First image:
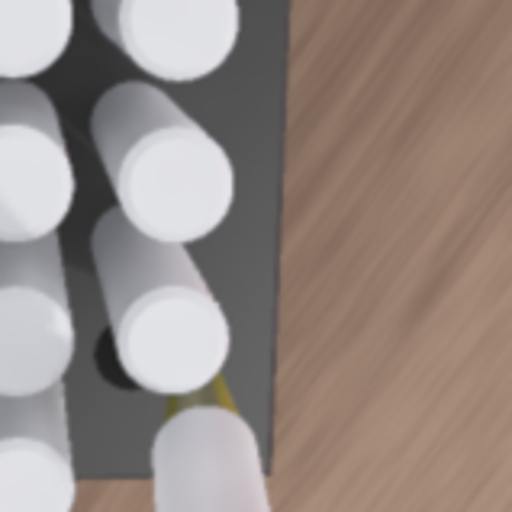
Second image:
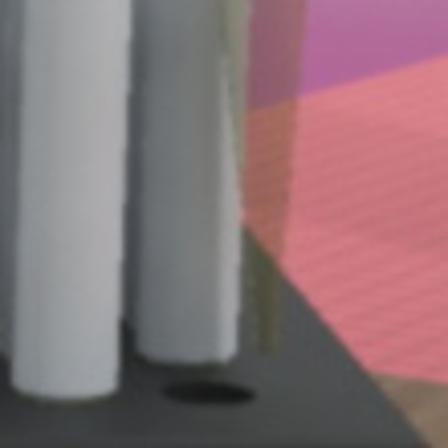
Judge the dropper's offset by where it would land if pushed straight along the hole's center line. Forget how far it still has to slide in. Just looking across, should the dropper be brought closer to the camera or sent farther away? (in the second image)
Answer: closer

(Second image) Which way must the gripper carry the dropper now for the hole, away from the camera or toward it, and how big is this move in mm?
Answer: Toward the camera, 7.5 mm.

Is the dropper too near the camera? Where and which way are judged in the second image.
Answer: No

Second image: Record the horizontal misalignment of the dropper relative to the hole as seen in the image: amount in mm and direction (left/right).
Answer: 6.2 mm right

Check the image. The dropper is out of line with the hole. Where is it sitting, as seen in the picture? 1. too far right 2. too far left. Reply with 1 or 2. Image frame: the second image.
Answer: 1

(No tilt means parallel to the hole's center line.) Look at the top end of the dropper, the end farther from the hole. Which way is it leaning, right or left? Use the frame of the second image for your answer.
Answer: Left

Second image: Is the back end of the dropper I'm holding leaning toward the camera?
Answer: Yes.

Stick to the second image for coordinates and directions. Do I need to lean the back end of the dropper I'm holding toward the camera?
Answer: No.
